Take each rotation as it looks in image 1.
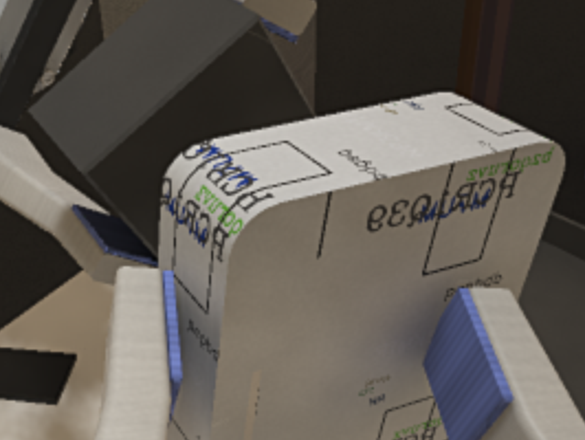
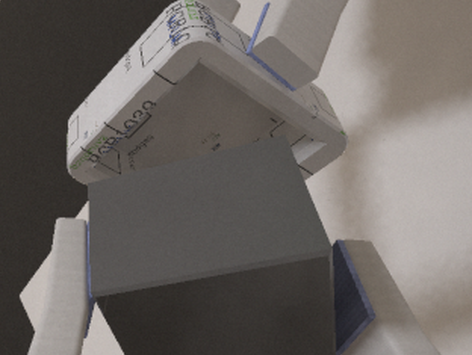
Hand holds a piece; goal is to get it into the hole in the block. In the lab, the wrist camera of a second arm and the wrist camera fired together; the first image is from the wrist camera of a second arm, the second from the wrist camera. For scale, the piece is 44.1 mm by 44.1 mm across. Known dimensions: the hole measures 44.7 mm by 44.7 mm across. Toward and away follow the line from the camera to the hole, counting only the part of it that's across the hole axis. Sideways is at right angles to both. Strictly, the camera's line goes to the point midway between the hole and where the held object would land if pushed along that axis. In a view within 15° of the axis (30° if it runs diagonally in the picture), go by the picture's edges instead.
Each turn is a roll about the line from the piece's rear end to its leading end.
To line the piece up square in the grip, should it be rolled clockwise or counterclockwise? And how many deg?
25° counterclockwise

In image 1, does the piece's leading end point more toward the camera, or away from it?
Toward
